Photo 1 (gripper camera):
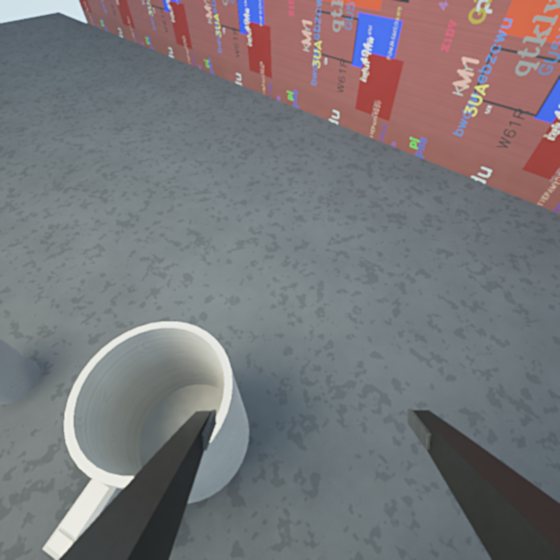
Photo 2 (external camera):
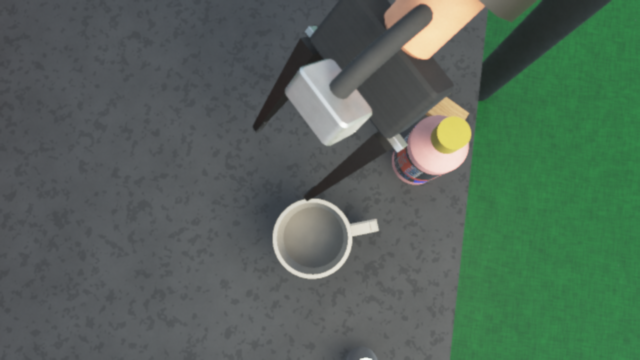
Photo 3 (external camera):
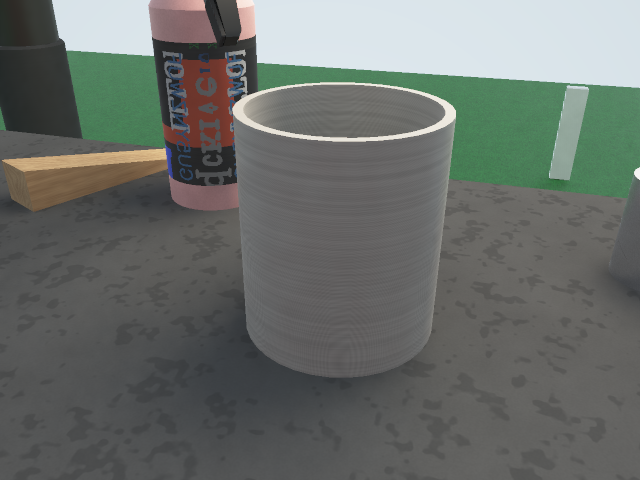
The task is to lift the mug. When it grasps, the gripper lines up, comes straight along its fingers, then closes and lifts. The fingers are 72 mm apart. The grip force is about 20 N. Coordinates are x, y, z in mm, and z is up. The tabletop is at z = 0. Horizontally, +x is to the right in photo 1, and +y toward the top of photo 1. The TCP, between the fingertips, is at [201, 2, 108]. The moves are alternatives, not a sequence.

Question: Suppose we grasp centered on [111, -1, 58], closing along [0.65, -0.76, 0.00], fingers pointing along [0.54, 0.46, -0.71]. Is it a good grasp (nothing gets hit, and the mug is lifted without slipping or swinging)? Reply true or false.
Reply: true

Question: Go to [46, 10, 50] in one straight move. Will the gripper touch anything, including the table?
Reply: Yes.

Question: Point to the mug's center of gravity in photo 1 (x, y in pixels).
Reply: [172, 430]

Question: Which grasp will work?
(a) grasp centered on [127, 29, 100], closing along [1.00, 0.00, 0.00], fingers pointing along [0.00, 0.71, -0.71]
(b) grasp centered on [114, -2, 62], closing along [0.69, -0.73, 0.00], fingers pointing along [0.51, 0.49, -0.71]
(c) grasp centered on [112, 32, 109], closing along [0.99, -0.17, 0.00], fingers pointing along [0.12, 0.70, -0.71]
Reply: (b)

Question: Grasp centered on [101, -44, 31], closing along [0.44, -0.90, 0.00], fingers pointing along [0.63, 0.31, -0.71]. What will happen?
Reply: It slips out as the fingers close.

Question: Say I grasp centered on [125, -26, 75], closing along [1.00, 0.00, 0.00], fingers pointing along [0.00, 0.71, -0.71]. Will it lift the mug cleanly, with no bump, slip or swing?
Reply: No.
